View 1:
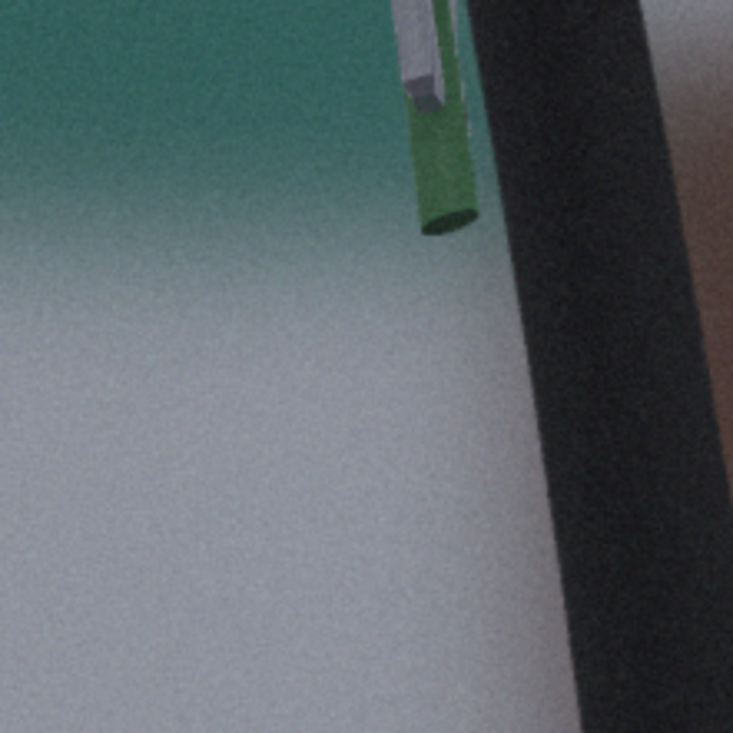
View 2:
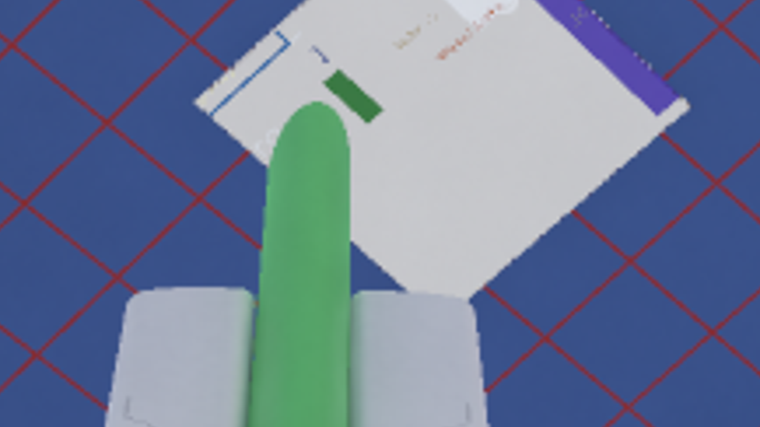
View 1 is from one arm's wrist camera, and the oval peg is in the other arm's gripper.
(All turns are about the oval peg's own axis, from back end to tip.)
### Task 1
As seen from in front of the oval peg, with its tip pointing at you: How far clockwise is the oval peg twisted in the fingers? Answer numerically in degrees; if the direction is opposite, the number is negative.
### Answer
-6
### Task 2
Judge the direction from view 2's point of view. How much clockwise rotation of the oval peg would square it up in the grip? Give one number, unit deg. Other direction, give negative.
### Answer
-6
